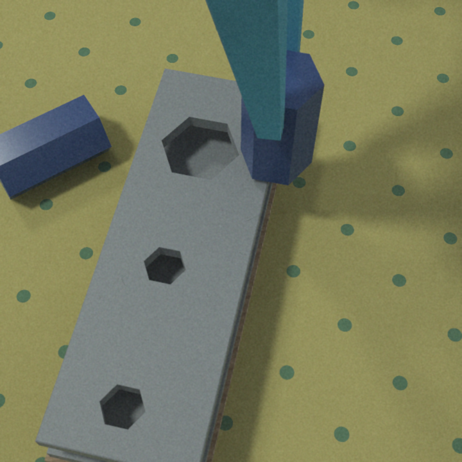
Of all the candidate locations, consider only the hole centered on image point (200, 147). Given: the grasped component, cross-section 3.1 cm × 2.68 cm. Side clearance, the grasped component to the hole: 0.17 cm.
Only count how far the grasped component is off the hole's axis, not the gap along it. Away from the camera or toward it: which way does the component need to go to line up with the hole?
away

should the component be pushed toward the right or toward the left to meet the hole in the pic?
toward the left

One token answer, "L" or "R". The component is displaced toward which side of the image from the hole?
R

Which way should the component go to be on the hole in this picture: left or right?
left
